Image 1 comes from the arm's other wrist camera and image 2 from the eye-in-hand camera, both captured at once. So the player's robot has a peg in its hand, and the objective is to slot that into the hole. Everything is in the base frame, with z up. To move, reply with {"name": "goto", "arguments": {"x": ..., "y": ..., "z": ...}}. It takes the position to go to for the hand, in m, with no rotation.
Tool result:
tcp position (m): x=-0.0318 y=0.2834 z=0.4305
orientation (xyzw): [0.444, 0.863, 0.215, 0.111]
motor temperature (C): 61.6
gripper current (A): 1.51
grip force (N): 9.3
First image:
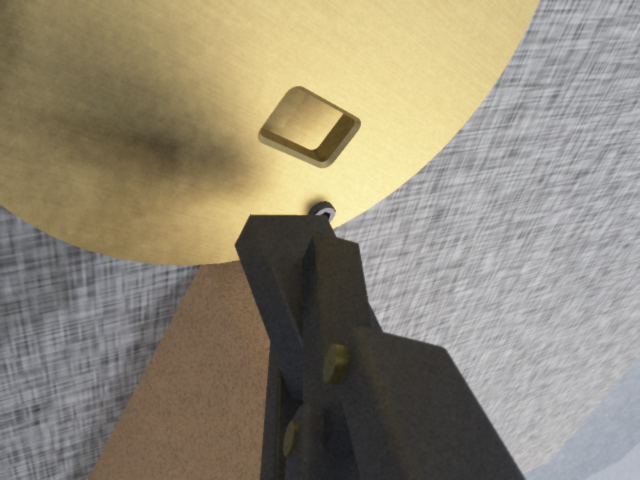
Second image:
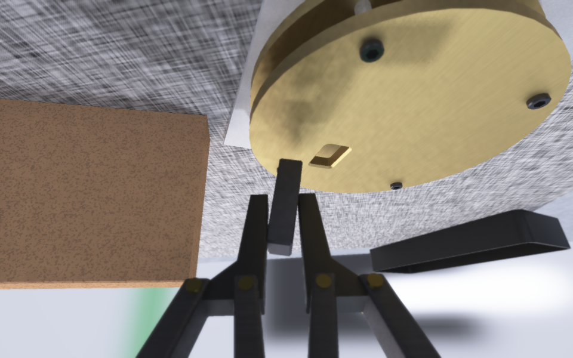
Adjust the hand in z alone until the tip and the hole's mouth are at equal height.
{"name": "goto", "arguments": {"x": -0.0318, "y": 0.2834, "z": 0.4219}}

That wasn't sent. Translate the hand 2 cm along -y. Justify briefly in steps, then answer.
Now at x=-0.0318 y=0.2834 z=0.4305
Move by x=0.0000 y=-0.0200 z=0.0000
x: -0.0318 + 0.0000 = -0.0318
y: 0.2834 - 0.0200 = 0.2634
z: 0.4305 + 0.0000 = 0.4305
=> {"name": "goto", "arguments": {"x": -0.0318, "y": 0.2634, "z": 0.4305}}
